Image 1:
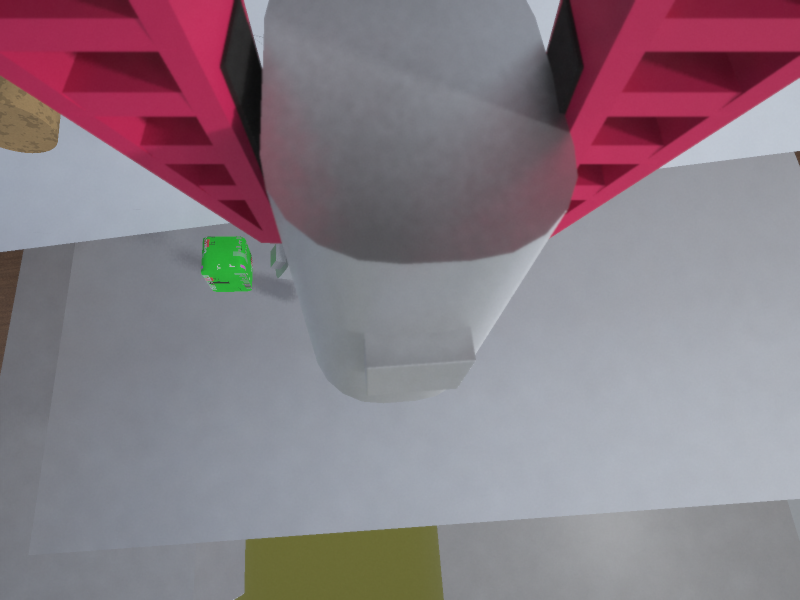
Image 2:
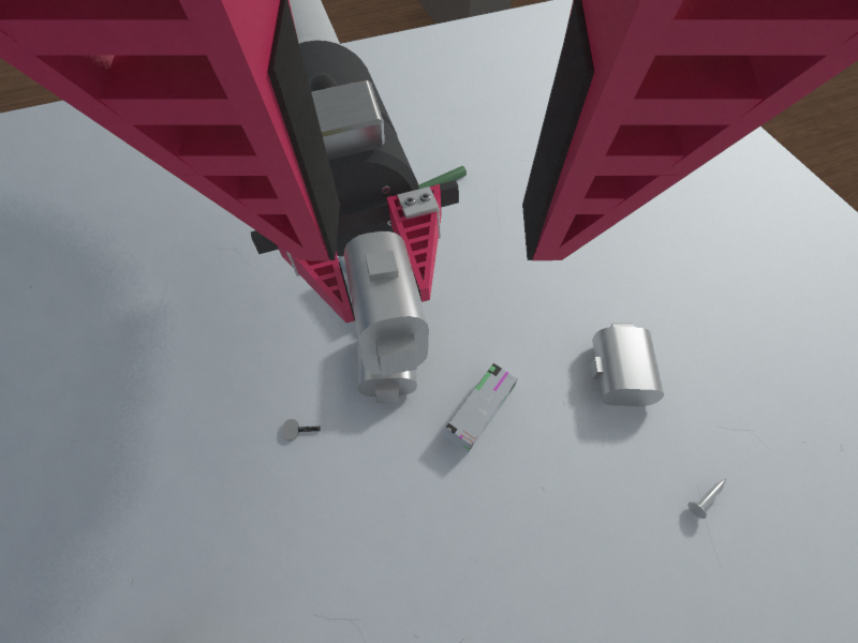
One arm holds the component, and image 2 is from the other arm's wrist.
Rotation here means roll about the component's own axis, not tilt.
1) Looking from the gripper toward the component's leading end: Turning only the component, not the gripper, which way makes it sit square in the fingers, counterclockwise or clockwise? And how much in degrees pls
clockwise, 5°
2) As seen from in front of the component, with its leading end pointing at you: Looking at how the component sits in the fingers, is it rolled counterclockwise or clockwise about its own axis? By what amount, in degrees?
clockwise, 5°
